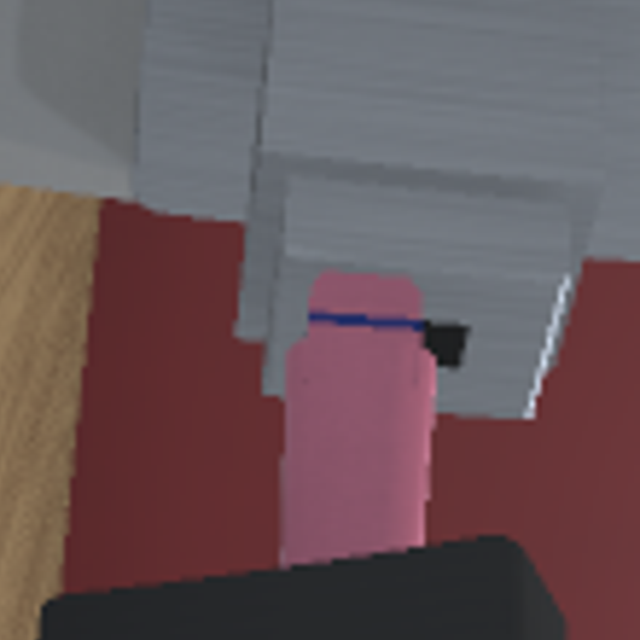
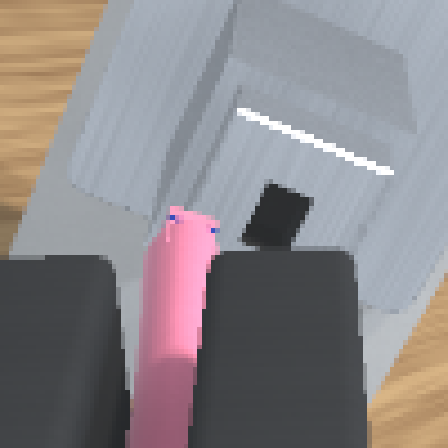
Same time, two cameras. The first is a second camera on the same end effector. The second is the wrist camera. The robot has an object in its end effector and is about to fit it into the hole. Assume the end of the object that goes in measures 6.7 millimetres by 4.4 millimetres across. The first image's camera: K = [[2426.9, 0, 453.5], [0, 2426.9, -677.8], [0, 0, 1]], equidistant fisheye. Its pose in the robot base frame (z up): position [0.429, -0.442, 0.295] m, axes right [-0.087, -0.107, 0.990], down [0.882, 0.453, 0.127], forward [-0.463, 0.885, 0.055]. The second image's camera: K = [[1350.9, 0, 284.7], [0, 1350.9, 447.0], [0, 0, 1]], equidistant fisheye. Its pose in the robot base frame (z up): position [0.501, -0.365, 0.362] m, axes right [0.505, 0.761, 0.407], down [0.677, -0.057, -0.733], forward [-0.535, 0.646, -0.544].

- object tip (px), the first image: (365, 289)
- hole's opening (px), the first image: (411, 342)
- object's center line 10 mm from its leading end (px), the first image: (358, 423)
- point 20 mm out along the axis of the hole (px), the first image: (403, 600)
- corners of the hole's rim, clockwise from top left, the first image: (360, 314), (470, 325), (460, 369), (352, 358)
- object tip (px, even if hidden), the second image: (182, 234)
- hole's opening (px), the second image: (276, 220)
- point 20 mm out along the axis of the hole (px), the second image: (270, 331)
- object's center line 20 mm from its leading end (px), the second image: (172, 352)
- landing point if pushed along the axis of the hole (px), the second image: (184, 222)
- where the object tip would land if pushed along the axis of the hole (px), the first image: (366, 260)
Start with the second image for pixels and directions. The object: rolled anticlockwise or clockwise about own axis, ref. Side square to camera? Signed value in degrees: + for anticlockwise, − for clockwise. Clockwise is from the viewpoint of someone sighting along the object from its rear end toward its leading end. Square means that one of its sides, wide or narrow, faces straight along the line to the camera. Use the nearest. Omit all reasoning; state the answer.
-15
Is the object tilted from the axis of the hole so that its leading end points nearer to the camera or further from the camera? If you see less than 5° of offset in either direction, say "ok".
ok
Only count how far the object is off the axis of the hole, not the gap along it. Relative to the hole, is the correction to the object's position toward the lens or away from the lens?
Toward the lens
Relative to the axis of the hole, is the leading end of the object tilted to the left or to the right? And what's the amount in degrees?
left, 3°
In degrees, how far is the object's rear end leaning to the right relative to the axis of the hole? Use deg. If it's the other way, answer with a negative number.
+3
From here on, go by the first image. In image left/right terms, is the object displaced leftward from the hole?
Yes
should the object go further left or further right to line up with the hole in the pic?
further right
